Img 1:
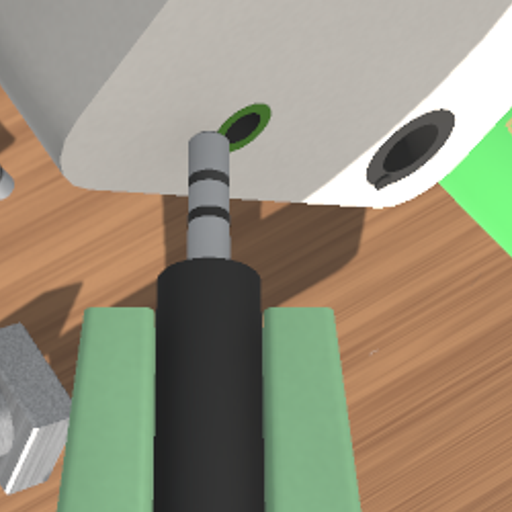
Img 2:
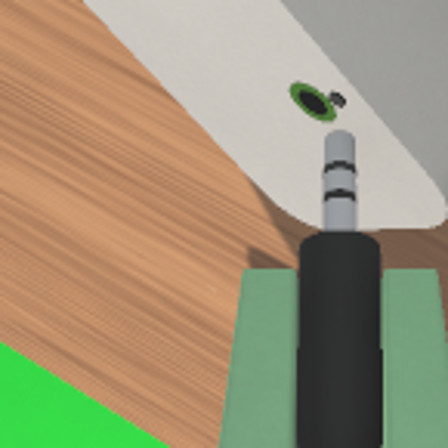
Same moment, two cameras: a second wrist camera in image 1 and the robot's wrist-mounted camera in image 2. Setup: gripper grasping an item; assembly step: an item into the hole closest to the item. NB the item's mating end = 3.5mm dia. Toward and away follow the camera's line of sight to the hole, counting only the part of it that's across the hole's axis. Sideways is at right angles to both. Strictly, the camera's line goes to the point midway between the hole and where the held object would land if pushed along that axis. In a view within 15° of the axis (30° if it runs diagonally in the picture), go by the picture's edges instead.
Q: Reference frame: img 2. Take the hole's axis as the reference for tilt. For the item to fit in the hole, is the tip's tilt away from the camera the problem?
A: Yes

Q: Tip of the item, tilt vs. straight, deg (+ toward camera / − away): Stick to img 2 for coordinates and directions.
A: -13°

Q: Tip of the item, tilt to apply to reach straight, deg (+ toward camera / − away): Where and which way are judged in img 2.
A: 13°

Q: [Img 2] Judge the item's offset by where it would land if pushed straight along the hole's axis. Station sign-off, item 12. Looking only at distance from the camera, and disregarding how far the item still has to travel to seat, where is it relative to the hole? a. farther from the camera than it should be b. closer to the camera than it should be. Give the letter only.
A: a

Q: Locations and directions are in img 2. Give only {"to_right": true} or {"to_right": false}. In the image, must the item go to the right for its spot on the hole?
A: {"to_right": false}

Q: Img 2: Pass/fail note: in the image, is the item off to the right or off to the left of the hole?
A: Off to the right

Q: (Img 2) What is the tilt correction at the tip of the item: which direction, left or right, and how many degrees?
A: Right, 30°

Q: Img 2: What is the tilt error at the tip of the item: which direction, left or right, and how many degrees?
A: Left, 30°
